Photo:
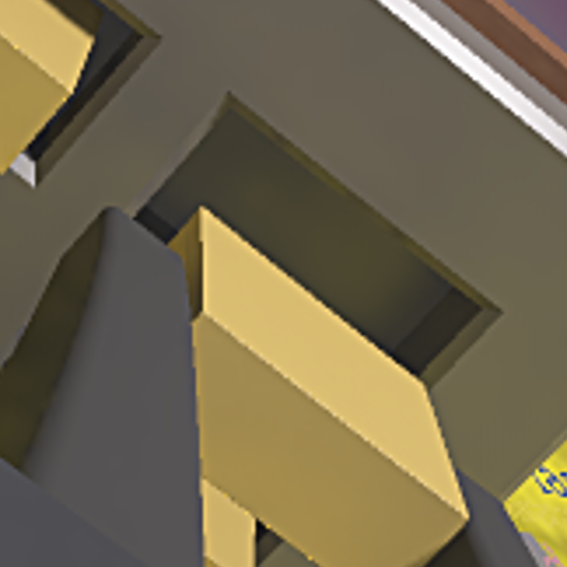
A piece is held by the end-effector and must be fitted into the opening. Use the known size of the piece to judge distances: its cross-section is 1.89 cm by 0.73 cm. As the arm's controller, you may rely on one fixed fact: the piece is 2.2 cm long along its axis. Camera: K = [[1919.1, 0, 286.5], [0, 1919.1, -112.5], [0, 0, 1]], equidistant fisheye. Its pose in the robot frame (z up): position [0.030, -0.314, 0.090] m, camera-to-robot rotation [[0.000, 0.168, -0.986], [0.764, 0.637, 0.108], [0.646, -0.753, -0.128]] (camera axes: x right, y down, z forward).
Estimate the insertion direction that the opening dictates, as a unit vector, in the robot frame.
[-1.00, 0.00, 0.00]
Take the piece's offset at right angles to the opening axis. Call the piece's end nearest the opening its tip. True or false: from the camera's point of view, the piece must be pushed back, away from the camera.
True
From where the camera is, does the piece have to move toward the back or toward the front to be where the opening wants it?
back
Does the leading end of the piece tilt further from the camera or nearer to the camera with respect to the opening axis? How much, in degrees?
5° further
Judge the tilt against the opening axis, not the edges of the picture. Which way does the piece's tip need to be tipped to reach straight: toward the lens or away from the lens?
Toward the lens, by 5°.
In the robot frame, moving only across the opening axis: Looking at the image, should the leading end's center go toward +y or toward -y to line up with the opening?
+y
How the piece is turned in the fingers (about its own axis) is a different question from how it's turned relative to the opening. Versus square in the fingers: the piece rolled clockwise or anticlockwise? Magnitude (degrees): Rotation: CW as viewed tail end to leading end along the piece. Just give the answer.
1° clockwise
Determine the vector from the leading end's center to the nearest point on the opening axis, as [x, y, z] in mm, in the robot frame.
[0.0, 2.2, 0.1]
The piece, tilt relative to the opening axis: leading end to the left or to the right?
left
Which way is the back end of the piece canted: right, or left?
It's canted right.
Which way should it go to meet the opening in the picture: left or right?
Right
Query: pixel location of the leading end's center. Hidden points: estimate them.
[277, 338]
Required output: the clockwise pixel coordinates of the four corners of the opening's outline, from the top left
[229, 110], [484, 313], [372, 431], [119, 236]
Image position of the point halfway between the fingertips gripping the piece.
[286, 385]
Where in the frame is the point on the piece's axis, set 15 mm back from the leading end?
[288, 420]
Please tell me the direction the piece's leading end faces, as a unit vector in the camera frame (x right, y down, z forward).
[-0.05, -0.08, 1.00]
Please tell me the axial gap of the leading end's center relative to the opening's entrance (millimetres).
14.6
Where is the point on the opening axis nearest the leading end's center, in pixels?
[304, 357]
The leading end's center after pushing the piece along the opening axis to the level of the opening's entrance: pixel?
[278, 259]
